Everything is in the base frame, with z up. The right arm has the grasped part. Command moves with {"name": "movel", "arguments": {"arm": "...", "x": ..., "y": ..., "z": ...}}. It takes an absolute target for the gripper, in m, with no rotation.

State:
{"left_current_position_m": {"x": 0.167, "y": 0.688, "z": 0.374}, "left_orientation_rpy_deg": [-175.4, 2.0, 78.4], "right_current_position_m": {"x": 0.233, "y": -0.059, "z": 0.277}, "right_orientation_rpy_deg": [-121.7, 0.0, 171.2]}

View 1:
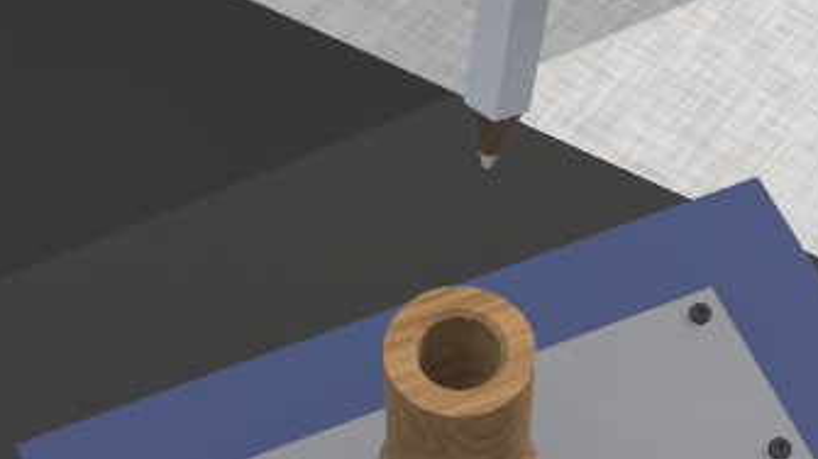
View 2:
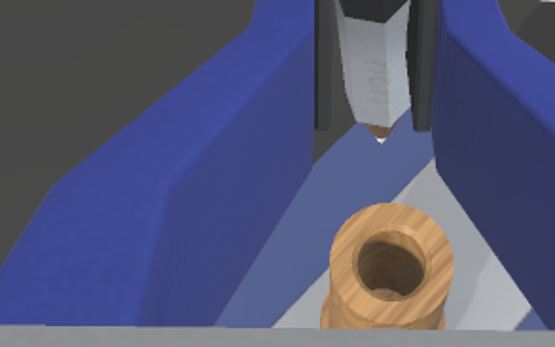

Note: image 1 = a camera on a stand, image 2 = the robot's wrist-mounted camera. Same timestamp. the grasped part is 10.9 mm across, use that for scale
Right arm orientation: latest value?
[-121.7, 0.0, 171.2]
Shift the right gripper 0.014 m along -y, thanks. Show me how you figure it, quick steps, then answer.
Now at {"x": 0.233, "y": -0.059, "z": 0.277}
Move by {"x": 0.000, "y": -0.014, "z": 0.000}
x: 0.233 + 0.000 = 0.233
y: -0.059 - 0.014 = -0.073
z: 0.277 + 0.000 = 0.277
Final answer: {"name": "movel", "arguments": {"arm": "right", "x": 0.233, "y": -0.073, "z": 0.277}}
